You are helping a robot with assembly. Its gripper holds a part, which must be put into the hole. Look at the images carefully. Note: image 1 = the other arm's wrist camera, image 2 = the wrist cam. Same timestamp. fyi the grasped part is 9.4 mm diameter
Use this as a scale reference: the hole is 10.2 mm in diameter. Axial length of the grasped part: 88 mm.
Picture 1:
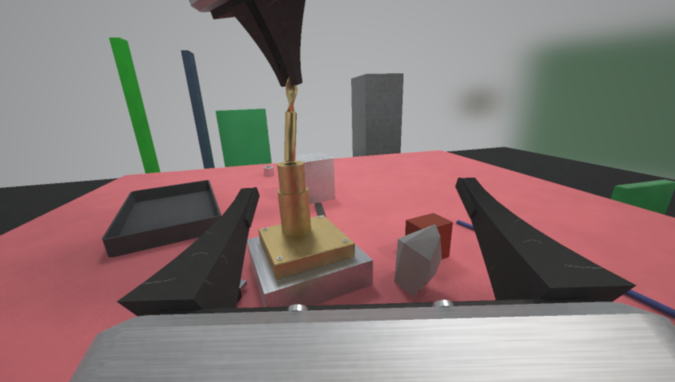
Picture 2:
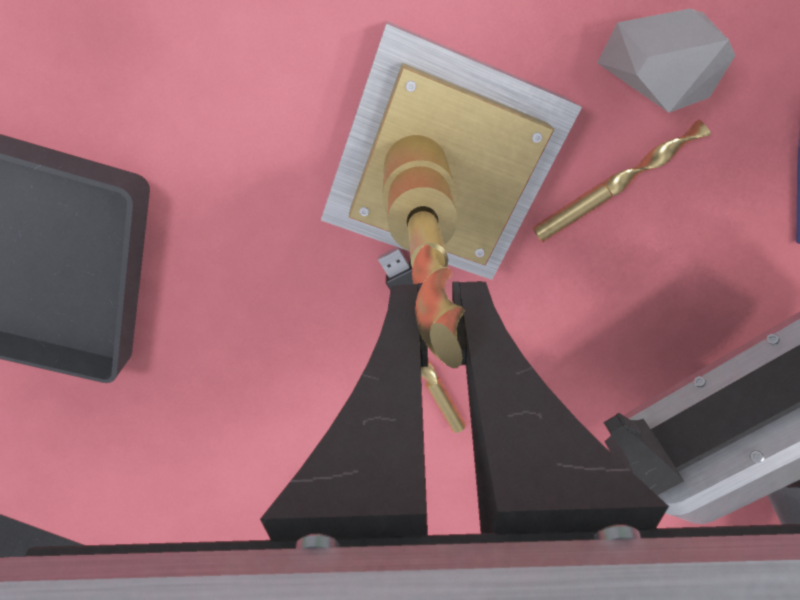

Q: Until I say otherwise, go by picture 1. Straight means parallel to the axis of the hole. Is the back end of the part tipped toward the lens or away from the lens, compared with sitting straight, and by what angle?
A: Away from the lens, 5°

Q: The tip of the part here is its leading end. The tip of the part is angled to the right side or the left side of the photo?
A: It is angled to the left side.

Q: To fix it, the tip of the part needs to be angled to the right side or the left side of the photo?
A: It needs to be angled to the right side.

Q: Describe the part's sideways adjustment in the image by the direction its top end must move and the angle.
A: Left, 7°
